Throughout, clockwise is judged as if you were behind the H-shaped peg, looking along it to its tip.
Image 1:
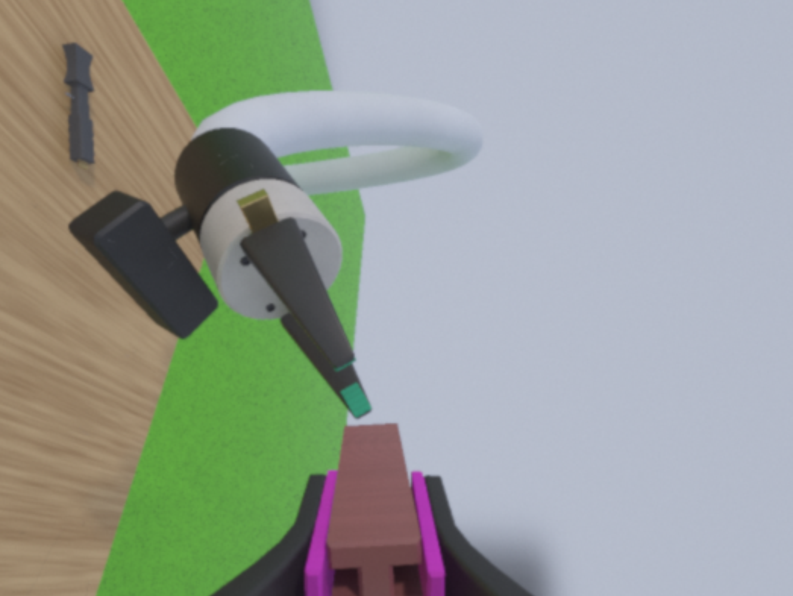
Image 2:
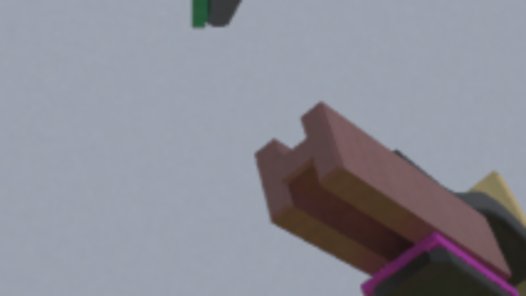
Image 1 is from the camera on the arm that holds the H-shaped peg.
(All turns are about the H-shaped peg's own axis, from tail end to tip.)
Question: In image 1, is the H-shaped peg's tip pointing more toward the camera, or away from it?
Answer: Away
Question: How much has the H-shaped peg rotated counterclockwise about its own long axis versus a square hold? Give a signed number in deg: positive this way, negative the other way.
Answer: 3
